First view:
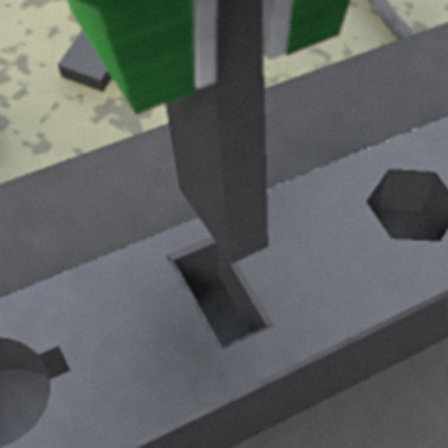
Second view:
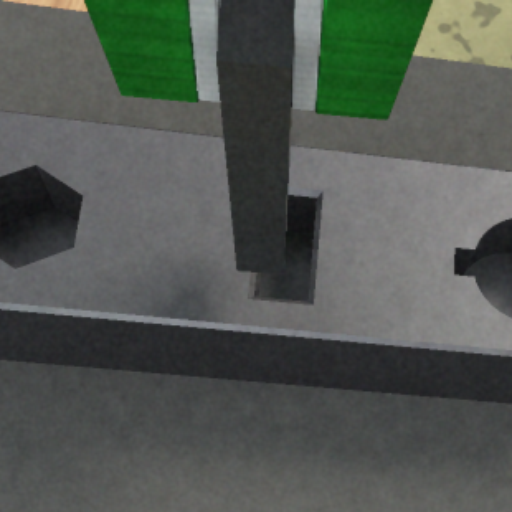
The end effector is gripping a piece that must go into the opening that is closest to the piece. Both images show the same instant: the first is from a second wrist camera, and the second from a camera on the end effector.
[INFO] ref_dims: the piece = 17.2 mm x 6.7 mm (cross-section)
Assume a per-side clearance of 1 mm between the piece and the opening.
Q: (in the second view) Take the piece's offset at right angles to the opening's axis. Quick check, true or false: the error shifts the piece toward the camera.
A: True

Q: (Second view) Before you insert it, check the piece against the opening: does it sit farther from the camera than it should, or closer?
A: Closer

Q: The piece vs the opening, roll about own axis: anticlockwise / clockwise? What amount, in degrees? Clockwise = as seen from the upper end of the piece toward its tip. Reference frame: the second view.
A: 2 deg anticlockwise

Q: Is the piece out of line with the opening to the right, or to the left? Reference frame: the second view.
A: left

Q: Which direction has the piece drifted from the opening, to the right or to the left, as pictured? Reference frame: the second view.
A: It has drifted to the left.

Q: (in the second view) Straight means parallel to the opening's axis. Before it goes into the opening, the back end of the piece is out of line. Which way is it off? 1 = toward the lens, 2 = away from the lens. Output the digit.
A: 1

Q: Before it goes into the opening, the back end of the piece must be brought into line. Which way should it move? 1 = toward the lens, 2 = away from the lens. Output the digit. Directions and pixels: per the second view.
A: 2

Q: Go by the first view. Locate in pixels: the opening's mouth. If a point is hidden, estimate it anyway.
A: x=219, y=290

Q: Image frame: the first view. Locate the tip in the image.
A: x=223, y=217

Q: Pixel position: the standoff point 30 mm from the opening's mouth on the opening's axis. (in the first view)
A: x=213, y=187

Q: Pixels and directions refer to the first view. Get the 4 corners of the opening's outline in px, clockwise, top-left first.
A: x=172, y=257, x=216, y=238, x=267, y=323, x=221, y=344

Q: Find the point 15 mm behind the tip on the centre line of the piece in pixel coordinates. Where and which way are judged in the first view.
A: x=216, y=154

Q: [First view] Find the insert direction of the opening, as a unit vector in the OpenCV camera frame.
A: [-0.11, 0.43, 0.90]

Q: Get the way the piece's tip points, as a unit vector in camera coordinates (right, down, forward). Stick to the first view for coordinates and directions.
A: [-0.07, 0.48, 0.87]

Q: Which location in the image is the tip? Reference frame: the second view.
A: x=263, y=217

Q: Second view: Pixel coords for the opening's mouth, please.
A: x=286, y=243

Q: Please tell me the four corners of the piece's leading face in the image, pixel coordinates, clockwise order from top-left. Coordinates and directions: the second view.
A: x=243, y=162, x=289, y=166, x=283, y=274, x=236, y=271

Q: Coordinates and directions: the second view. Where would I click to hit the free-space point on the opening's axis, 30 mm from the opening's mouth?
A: x=289, y=138

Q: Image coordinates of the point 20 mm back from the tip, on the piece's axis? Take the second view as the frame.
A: x=262, y=149

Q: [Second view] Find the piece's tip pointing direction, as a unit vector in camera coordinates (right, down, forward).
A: [-0.15, 0.24, 0.96]

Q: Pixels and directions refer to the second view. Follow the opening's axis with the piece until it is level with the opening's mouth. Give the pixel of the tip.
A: x=264, y=263

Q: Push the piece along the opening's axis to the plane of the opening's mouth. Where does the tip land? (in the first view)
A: x=225, y=265
